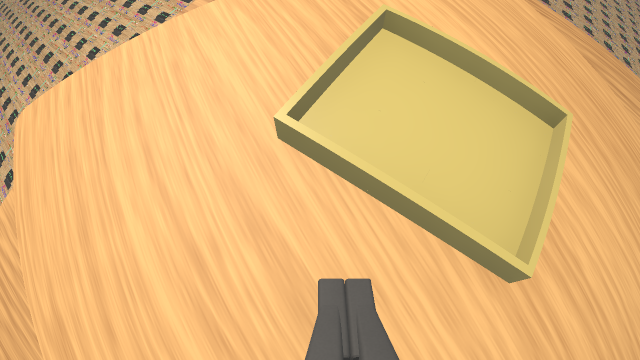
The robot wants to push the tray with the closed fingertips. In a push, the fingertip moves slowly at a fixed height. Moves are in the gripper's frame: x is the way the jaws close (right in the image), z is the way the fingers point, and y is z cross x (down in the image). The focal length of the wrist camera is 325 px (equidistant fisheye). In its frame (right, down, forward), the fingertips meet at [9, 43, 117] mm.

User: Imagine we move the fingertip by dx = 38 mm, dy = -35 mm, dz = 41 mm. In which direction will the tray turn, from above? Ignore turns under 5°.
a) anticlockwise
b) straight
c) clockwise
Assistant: b
